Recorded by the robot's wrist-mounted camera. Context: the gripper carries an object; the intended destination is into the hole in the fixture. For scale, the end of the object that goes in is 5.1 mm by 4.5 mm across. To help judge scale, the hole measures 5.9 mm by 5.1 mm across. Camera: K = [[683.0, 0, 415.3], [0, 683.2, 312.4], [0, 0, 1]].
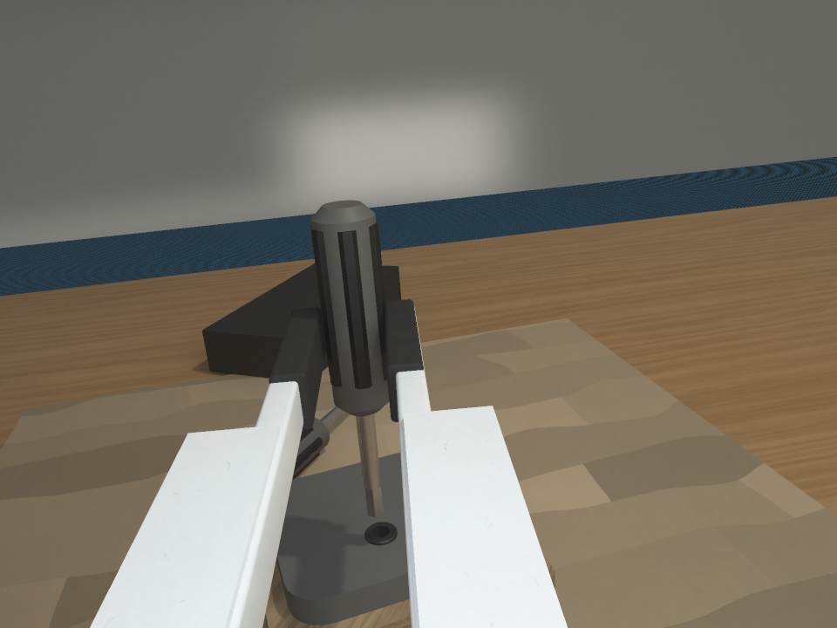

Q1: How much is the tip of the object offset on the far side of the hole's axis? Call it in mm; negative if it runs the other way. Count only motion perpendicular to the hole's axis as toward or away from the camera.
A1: -3.1
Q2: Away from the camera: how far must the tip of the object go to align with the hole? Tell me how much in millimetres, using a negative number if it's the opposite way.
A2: 3.1
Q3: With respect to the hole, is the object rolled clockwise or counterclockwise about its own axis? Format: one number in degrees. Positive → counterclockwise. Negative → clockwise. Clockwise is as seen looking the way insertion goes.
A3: -16
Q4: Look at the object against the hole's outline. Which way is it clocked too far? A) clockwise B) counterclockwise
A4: A
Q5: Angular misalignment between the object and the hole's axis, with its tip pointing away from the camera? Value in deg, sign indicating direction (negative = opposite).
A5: 0
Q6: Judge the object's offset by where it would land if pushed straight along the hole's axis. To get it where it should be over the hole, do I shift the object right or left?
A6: right
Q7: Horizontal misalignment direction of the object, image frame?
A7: left
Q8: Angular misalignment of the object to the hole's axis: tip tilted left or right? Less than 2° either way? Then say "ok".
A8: ok
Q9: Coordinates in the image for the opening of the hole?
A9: (380, 531)
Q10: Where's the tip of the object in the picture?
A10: (375, 512)
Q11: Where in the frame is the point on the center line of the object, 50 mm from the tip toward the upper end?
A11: (358, 357)
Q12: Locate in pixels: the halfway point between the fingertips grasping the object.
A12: (354, 327)
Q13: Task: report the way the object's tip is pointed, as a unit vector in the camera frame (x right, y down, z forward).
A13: [0.07, 0.93, 0.35]
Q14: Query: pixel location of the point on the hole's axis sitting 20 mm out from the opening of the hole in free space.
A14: (374, 475)
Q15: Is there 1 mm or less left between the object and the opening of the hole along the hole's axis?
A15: No
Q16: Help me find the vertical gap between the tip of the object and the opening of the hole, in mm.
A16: 9.2 mm
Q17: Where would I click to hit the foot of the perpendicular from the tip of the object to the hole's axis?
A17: (378, 506)
